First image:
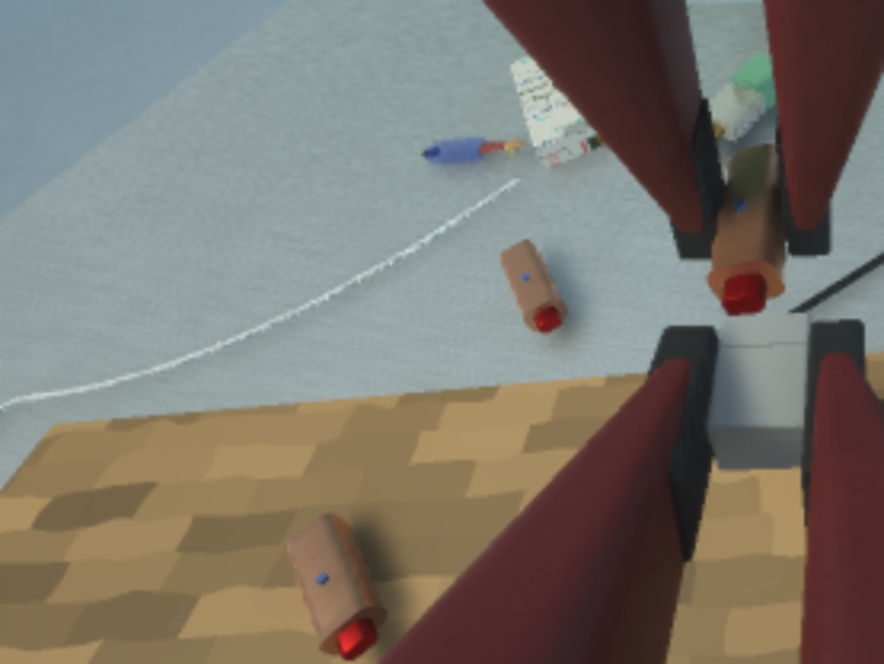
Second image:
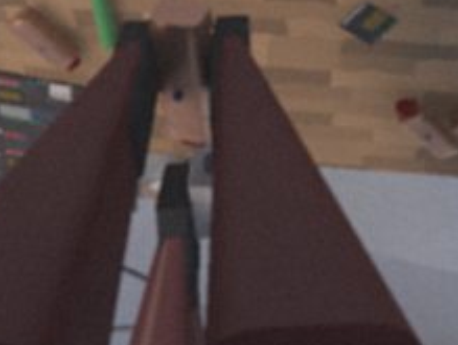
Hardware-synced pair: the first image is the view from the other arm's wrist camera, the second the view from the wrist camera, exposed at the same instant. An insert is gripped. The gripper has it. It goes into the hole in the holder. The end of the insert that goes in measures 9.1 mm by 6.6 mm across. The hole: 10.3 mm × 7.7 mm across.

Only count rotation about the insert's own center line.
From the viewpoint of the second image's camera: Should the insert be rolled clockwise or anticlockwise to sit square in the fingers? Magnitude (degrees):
anticlockwise, 17 deg
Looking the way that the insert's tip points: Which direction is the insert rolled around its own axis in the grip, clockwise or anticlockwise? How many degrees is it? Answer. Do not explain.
clockwise, 17 deg
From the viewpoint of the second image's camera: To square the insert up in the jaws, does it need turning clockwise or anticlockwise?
anticlockwise
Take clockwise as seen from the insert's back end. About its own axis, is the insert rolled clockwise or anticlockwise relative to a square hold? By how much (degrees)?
clockwise, 17 deg
